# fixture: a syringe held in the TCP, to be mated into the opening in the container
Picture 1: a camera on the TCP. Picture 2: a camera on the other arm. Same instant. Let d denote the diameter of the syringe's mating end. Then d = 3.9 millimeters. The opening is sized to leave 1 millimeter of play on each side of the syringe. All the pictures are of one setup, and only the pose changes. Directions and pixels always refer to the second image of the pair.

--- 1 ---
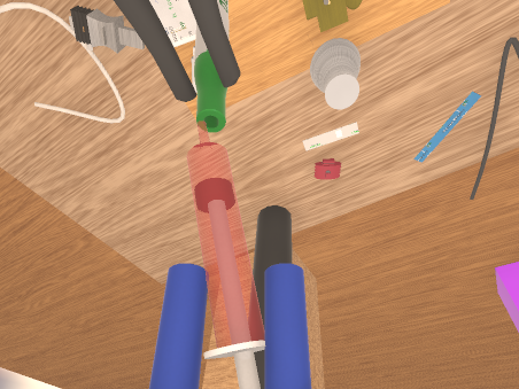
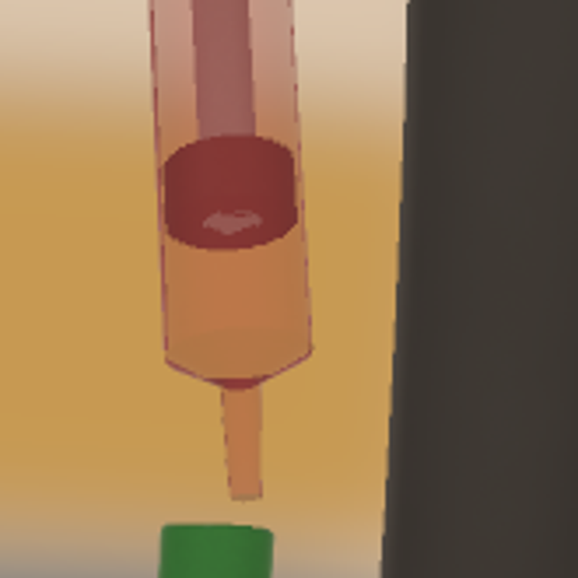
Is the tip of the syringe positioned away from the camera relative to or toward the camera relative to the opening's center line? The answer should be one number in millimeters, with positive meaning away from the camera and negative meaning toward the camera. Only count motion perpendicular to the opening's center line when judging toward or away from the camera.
-2.7

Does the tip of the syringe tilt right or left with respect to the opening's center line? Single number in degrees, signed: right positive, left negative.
+6
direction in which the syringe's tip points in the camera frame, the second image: [0.04, 0.98, -0.17]

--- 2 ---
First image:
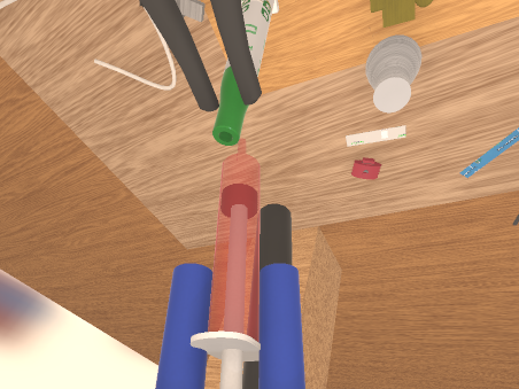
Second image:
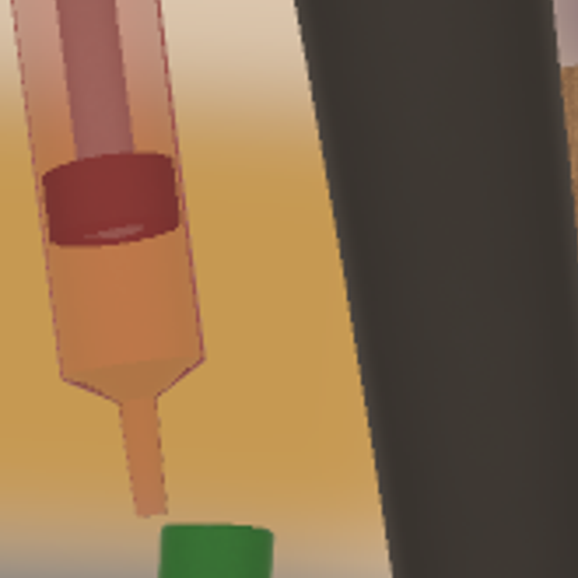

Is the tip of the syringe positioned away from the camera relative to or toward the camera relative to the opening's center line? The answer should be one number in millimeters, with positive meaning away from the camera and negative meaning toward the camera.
+2.6

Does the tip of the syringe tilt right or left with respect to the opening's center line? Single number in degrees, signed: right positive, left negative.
+10
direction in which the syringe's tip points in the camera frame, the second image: [0.13, 0.99, 0.06]

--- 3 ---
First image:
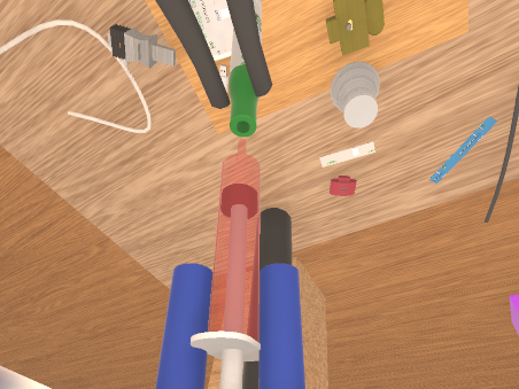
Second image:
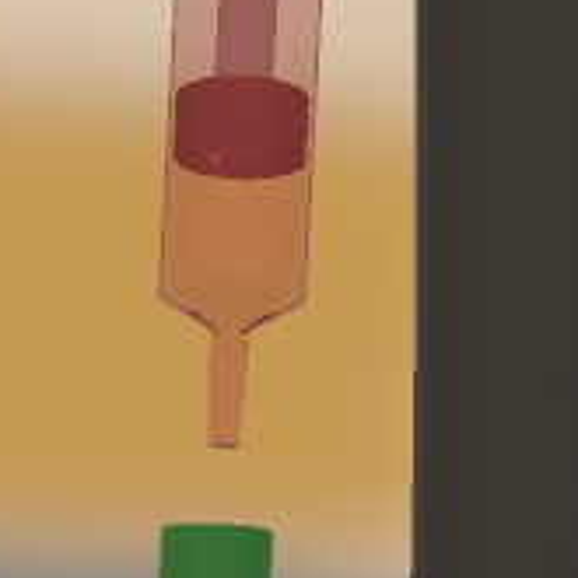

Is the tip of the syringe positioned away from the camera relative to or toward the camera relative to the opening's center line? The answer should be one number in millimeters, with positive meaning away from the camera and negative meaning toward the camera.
+0.4

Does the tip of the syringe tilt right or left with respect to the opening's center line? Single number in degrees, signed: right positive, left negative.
0
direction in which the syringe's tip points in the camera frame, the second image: [-0.05, 1.00, 0.00]

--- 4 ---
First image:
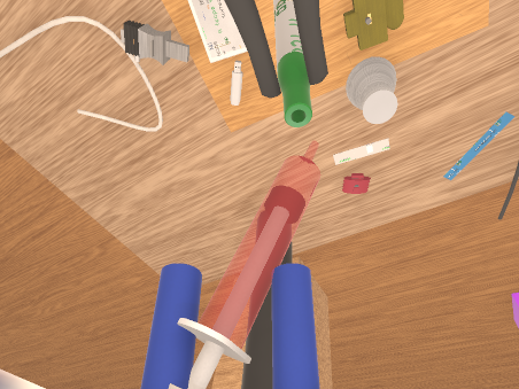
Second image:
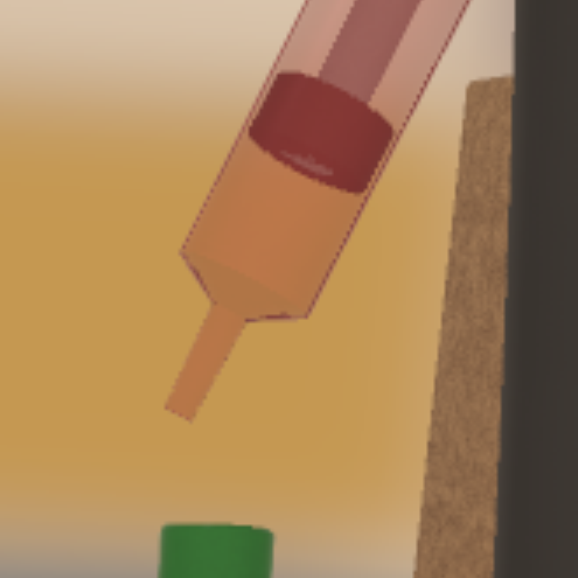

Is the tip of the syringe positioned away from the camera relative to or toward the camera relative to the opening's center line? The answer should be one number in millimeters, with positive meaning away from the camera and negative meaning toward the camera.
+5.3

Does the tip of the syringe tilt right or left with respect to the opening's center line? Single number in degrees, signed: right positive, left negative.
-24
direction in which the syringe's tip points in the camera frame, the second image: [-0.45, 0.89, 0.10]

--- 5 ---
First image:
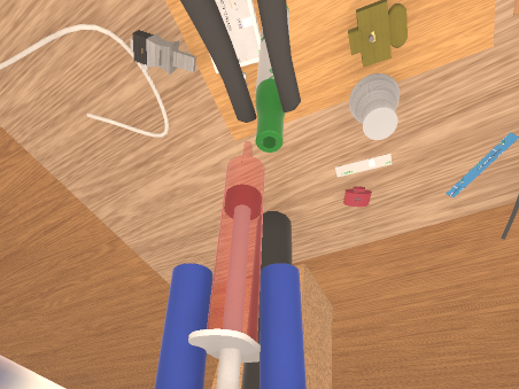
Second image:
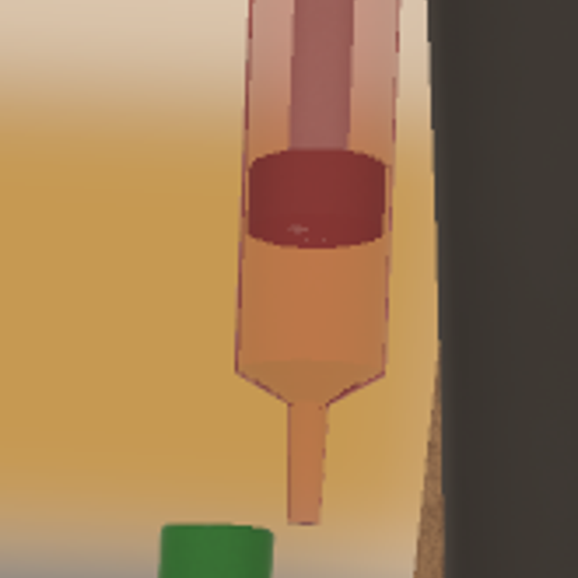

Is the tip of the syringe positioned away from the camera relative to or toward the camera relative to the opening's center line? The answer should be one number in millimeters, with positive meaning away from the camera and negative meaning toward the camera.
-2.0

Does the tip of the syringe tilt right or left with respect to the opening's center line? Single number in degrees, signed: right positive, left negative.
+1
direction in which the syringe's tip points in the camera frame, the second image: [-0.04, 1.00, 0.00]

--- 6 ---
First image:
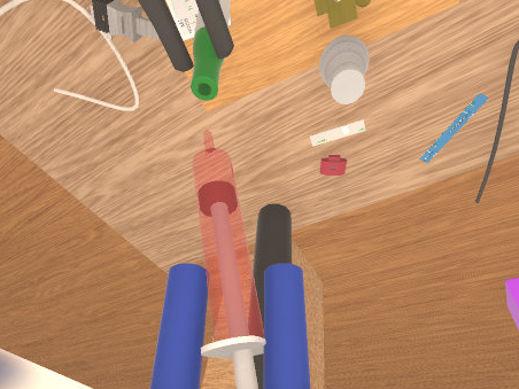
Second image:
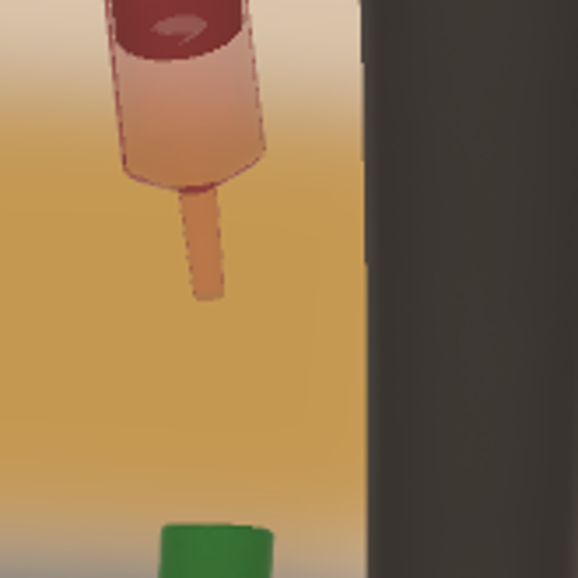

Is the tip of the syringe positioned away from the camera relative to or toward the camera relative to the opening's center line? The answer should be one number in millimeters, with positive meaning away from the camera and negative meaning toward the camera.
+2.7

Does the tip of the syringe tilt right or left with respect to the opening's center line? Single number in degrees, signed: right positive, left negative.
+9
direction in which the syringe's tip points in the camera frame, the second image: [0.10, 0.99, -0.11]
